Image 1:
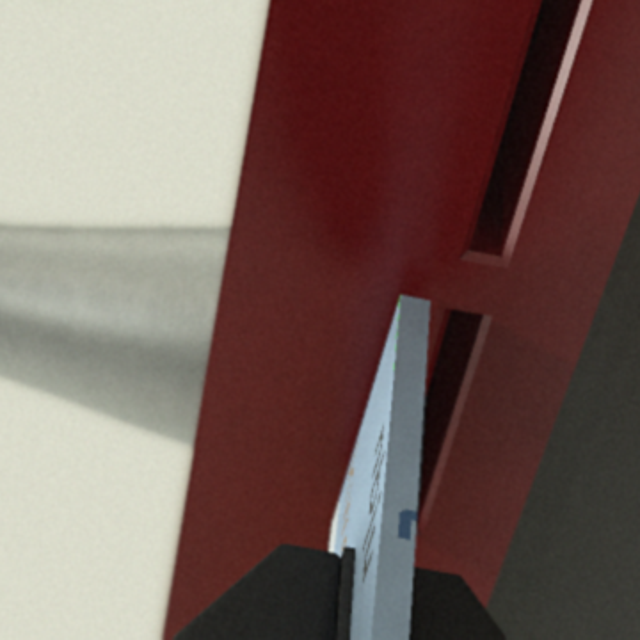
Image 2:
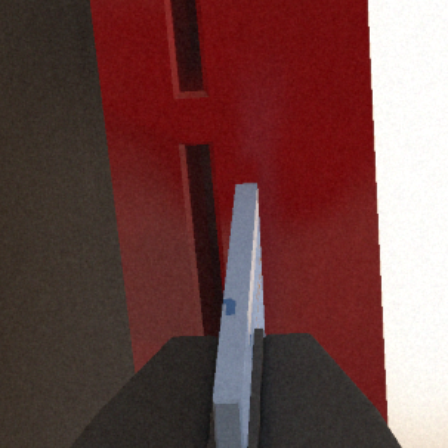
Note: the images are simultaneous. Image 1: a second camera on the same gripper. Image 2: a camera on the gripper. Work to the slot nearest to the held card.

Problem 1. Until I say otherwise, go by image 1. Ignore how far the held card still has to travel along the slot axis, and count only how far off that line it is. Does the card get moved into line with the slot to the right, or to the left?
right
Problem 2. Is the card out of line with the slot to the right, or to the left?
left
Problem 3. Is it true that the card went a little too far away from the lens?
No
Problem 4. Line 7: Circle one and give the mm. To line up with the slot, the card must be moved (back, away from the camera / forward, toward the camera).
Back, away from the camera, 3.3 mm
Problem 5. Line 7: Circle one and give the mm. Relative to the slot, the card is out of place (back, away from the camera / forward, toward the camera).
Forward, toward the camera, 3.3 mm
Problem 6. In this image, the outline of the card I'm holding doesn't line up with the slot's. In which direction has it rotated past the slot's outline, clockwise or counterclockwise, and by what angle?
Clockwise, 1.7°.
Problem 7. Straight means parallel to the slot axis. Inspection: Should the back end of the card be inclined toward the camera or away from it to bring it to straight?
The back end should be inclined 3.0° away from the camera.
